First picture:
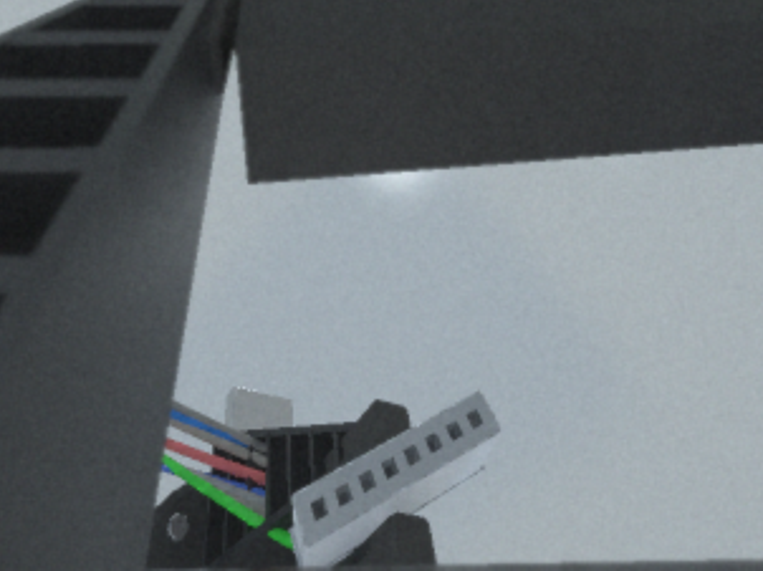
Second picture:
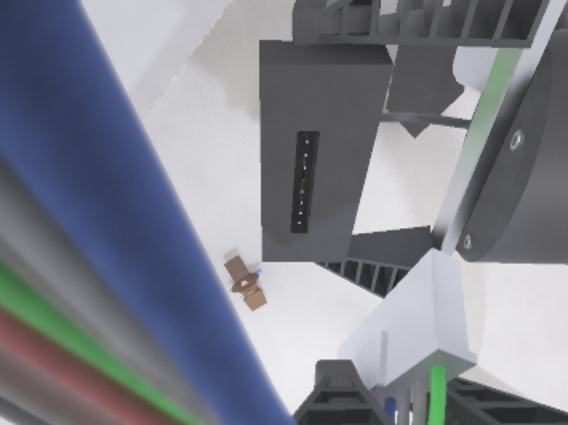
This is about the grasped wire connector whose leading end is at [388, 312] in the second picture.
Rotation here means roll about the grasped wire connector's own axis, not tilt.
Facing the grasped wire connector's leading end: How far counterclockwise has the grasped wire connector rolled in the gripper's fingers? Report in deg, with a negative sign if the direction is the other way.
18
